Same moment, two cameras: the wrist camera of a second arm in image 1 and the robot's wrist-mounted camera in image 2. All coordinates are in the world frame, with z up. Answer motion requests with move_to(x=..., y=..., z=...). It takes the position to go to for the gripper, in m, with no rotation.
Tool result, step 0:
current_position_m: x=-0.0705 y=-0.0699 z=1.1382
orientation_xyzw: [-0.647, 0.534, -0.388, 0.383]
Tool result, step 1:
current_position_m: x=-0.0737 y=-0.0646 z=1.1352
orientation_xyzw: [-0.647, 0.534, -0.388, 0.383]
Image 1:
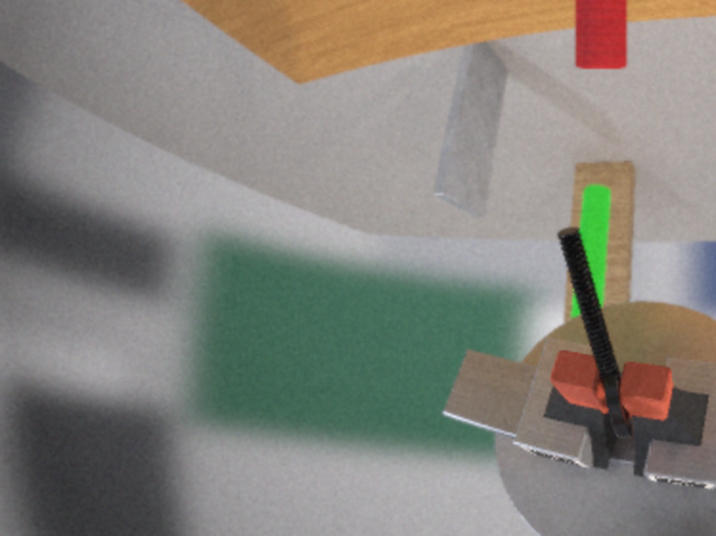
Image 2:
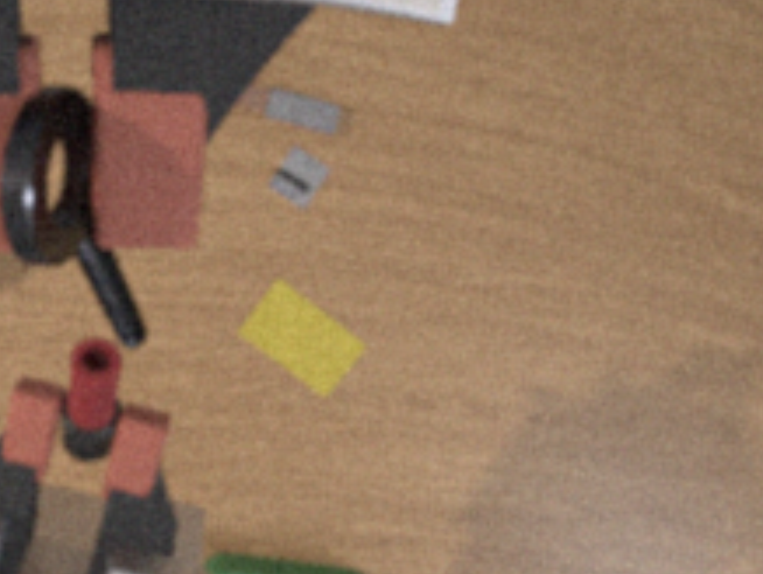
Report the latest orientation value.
[-0.647, 0.534, -0.388, 0.383]
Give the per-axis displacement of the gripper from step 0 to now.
x=-0.0032 y=0.0053 z=-0.0030
